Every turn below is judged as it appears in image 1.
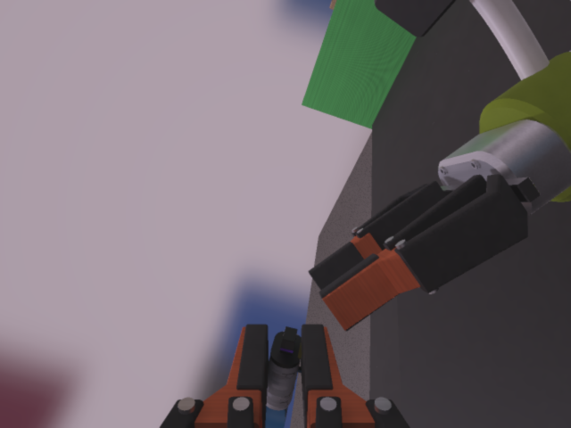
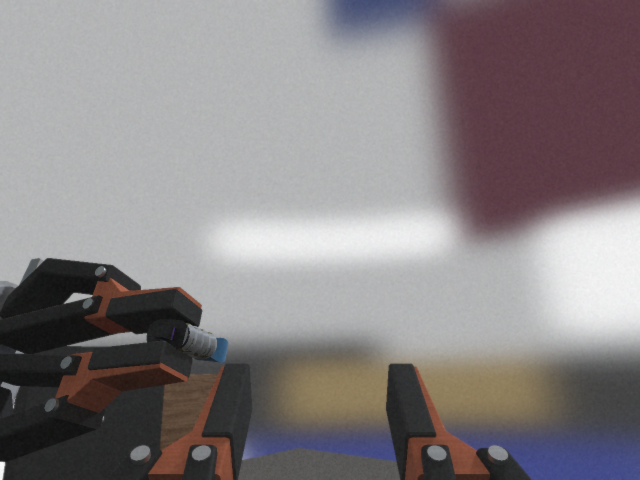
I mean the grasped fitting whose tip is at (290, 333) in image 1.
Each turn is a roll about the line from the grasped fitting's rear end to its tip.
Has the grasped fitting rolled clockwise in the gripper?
Yes
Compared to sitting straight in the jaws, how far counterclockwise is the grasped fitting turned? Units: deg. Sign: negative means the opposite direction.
-9
